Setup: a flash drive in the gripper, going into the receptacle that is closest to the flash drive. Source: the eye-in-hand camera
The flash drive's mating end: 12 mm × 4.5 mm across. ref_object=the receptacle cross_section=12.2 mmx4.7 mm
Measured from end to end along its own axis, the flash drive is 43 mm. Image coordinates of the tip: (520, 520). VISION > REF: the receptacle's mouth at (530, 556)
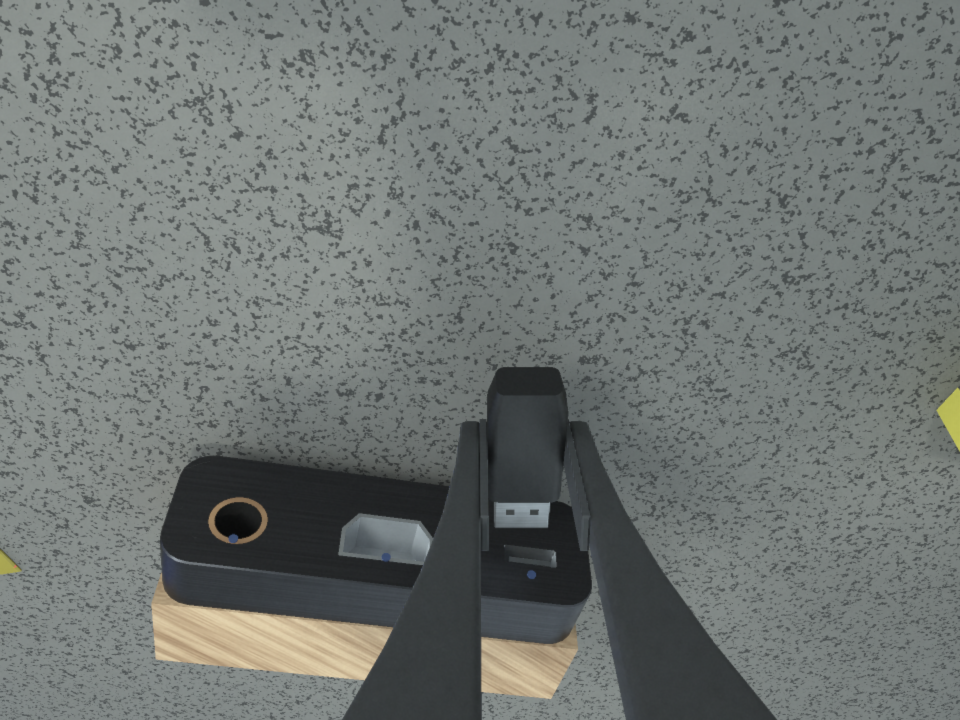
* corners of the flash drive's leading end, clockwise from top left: (494, 512), (546, 512), (548, 528), (494, 528)
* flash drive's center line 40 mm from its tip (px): (527, 392)
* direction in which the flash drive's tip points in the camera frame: [0.00, 0.75, 0.66]
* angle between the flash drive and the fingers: 71 degrees
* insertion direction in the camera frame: [-0.21, 0.73, 0.65]
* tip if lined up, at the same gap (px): (539, 534)
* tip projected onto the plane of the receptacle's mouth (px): (512, 542)
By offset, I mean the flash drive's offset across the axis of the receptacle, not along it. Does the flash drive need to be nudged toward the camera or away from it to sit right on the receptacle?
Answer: Toward it
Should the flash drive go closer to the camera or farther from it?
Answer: Closer
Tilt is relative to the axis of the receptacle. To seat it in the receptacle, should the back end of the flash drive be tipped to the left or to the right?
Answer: right
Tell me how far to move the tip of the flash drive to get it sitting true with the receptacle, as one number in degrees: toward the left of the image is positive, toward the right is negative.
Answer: 11°
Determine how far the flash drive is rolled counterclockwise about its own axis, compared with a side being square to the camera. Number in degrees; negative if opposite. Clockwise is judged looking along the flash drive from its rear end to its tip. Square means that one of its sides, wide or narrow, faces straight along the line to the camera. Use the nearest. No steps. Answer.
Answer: 5
